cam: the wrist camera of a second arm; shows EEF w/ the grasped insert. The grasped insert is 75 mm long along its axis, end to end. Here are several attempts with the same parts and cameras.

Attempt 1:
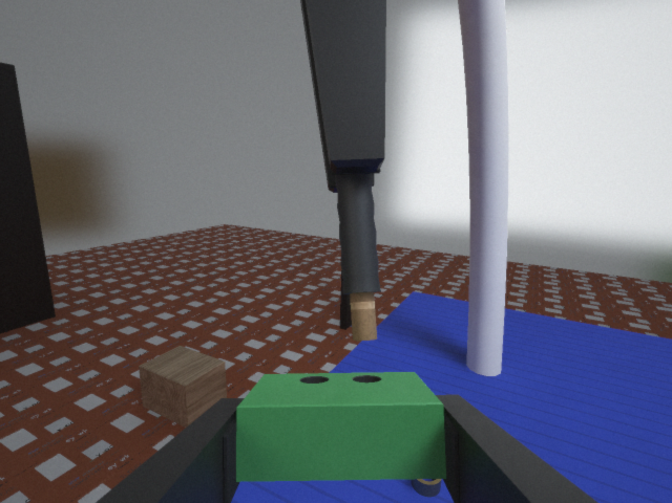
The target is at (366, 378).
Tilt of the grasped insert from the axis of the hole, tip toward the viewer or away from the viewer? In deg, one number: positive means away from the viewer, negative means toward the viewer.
-3

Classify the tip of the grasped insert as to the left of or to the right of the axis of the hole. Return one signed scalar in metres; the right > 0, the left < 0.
-0.0002

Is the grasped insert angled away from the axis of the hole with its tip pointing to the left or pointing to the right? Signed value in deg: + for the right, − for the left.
3

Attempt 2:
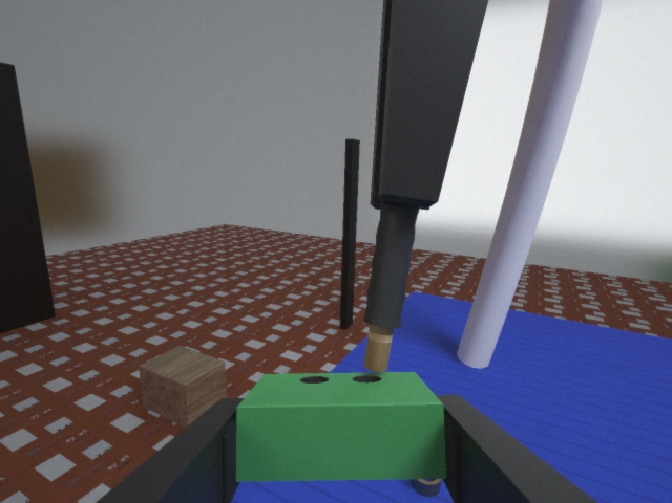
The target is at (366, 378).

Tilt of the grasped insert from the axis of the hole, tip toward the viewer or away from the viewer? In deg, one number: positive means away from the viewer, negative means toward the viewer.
5

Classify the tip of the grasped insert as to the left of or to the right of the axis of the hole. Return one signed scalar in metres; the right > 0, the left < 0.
0.0027

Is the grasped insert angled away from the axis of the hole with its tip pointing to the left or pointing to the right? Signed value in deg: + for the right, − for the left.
-10

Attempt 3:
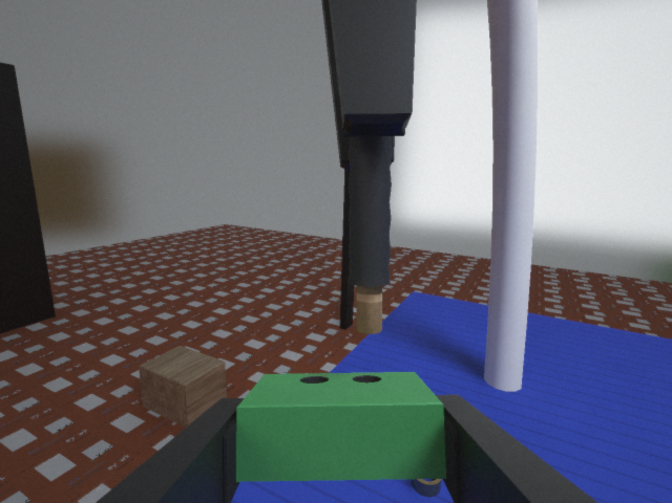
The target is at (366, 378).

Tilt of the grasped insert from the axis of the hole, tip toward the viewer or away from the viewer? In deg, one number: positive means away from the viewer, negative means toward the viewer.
12

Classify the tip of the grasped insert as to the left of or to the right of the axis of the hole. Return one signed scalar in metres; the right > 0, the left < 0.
0.0011

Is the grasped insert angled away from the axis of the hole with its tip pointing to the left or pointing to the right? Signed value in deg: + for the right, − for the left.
-2

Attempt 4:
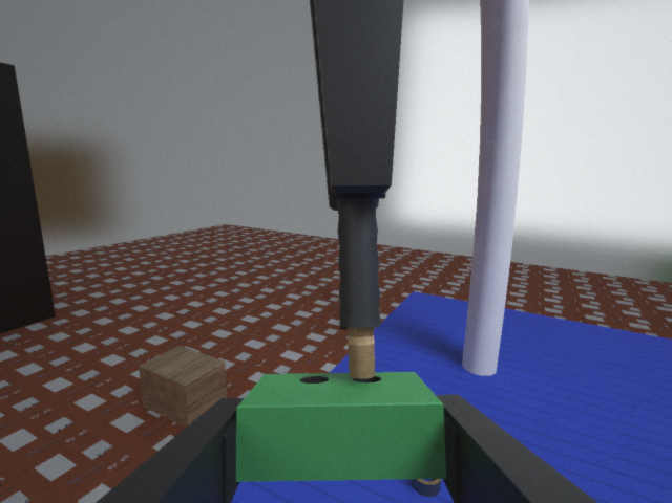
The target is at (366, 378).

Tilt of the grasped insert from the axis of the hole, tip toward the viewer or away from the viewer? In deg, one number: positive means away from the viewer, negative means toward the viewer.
0

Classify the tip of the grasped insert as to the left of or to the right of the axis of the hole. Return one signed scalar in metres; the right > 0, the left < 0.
-0.0014

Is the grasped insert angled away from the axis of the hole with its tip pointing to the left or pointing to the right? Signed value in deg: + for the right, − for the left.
0

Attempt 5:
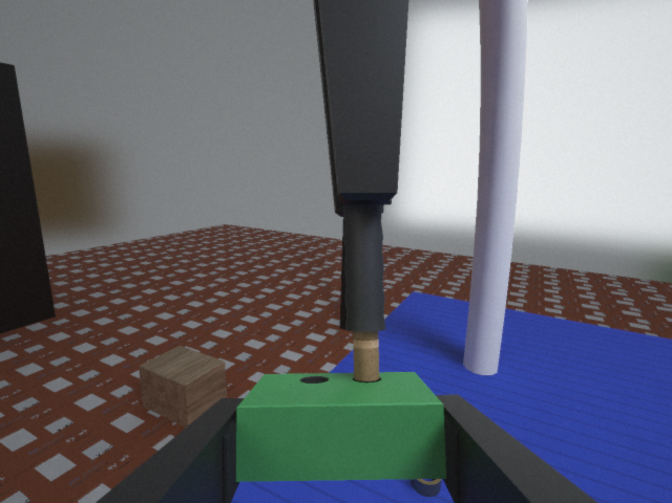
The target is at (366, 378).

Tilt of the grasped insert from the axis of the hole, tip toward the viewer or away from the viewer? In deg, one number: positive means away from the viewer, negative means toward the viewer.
0

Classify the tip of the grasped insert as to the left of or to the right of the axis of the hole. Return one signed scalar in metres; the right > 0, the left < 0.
0.0000

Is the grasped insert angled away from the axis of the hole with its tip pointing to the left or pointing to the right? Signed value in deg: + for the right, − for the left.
0
